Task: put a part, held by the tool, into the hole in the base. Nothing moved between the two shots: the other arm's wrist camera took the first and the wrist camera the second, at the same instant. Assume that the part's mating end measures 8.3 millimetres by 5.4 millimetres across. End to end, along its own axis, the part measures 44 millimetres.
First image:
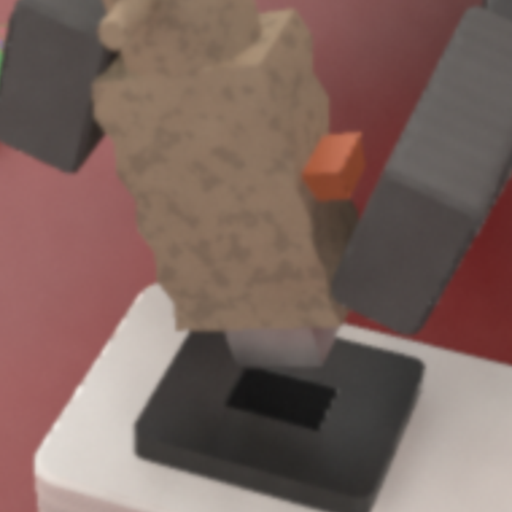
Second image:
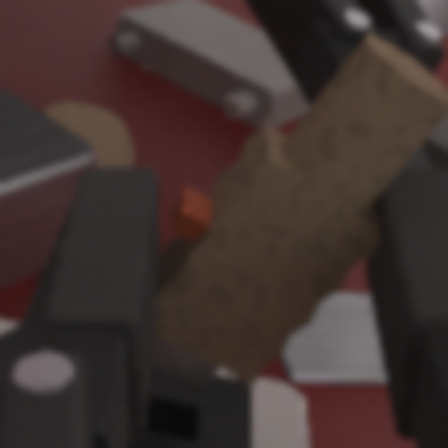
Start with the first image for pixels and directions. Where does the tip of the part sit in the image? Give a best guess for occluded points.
(289, 349)
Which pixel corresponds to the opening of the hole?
(281, 395)
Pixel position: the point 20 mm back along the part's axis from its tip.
(227, 156)
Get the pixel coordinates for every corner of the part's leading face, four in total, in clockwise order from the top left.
(259, 332), (338, 330), (321, 367), (240, 367)
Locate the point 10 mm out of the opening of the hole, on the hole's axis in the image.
(289, 313)
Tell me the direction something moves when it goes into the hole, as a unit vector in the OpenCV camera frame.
[0.01, 0.68, 0.74]
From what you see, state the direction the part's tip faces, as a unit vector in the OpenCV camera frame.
[0.32, 0.72, 0.62]
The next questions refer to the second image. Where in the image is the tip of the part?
(169, 364)
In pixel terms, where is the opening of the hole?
(160, 415)
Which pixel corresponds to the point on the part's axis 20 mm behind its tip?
(269, 243)
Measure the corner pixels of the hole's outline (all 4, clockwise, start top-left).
(125, 390), (198, 405), (196, 440), (121, 424)
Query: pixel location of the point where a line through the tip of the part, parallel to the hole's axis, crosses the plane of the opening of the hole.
(155, 407)
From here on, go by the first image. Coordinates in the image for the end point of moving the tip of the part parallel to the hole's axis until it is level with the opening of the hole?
(284, 405)
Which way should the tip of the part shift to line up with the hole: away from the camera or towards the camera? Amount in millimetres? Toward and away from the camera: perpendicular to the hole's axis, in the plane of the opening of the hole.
1.3 mm away
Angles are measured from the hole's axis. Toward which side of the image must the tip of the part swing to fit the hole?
Left
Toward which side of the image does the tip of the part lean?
Right
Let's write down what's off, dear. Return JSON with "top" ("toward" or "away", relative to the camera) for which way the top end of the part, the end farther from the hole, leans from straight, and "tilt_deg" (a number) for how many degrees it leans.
{"top": "away", "tilt_deg": 4}
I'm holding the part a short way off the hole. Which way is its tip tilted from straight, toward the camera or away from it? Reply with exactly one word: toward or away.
toward
